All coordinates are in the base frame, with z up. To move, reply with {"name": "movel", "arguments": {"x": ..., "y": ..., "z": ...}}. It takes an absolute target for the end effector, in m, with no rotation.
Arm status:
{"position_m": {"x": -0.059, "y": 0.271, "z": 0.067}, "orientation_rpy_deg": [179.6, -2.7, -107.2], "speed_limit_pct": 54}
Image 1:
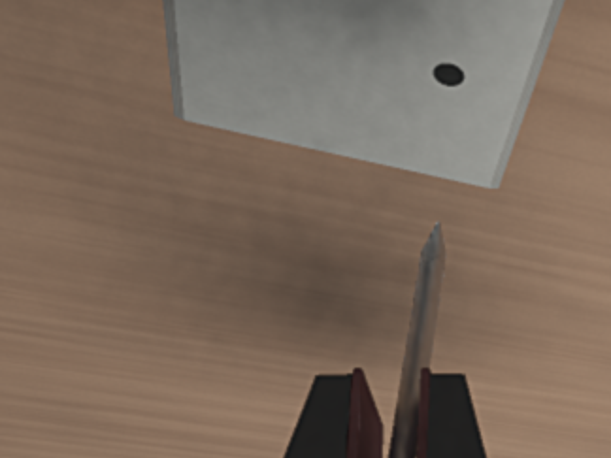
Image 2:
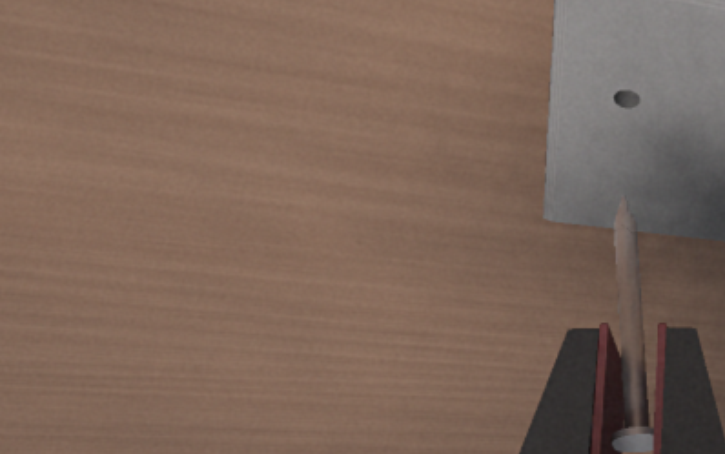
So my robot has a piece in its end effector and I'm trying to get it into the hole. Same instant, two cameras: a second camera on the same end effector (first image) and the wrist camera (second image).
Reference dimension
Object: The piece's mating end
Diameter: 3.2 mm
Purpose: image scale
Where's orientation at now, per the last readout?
[179.6, -2.7, -107.2]
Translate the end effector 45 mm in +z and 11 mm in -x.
{"name": "movel", "arguments": {"x": -0.070, "y": 0.271, "z": 0.112}}
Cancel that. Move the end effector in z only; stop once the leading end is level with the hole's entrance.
{"name": "movel", "arguments": {"x": -0.059, "y": 0.271, "z": 0.046}}
